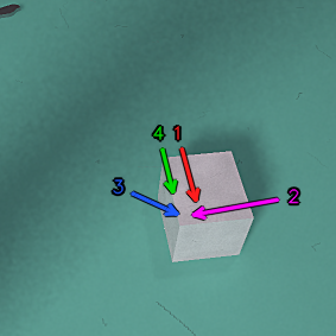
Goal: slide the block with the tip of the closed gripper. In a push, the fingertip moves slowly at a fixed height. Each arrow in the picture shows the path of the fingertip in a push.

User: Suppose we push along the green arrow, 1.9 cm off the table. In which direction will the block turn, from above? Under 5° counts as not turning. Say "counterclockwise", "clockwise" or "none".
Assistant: counterclockwise
